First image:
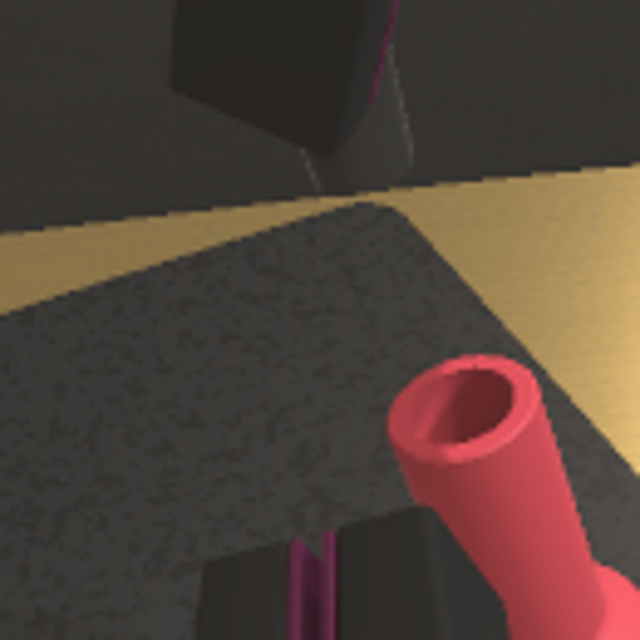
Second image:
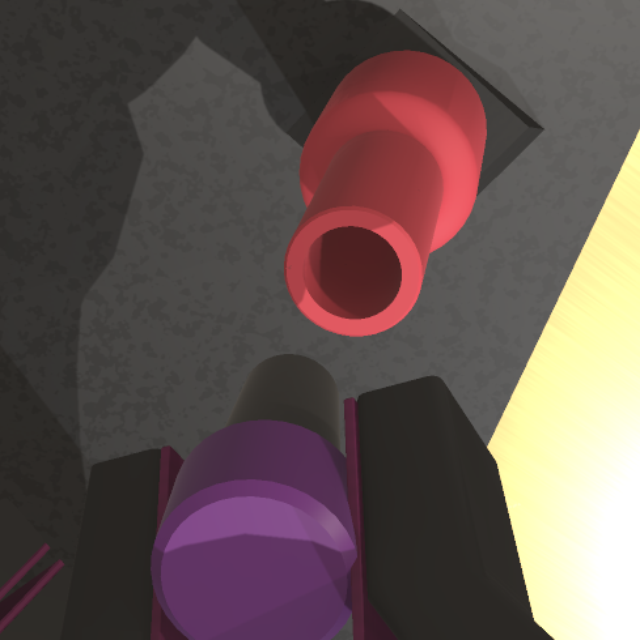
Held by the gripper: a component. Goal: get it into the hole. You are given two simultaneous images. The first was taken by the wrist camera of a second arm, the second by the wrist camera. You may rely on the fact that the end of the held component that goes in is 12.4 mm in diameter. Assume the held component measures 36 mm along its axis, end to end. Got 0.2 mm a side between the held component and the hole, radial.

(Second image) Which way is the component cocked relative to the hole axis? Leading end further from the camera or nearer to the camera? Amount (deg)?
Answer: 4° further
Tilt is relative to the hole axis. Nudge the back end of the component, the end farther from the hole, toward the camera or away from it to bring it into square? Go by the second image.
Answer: Away from it
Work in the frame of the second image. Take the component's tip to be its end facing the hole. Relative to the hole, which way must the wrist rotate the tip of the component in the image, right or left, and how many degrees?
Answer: Right, 4 degrees
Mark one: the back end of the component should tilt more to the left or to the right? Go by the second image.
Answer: left
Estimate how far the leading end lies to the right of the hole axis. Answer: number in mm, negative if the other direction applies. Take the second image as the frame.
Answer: -1.4
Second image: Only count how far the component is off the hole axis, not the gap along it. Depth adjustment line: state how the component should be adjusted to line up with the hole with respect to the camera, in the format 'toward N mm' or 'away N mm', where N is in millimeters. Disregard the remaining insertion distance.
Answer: toward 1.9 mm
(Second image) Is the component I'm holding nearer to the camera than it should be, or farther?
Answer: It's farther than it should be.
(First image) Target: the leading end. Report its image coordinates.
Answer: (364, 170)
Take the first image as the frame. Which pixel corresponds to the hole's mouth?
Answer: (460, 405)
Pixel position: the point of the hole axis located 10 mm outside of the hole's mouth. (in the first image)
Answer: (436, 338)
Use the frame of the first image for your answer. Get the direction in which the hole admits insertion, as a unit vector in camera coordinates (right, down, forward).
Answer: [0.31, 0.74, 0.60]
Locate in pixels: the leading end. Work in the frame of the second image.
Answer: (290, 399)
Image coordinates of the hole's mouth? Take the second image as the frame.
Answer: (352, 273)
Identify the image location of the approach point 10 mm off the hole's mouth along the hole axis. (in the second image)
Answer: (341, 302)
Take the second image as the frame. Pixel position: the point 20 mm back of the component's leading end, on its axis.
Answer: (272, 486)
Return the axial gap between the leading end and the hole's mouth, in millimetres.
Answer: 34.2
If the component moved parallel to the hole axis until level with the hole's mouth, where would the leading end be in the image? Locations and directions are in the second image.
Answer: (336, 282)
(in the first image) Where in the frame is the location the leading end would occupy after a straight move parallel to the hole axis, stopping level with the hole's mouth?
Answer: (457, 420)
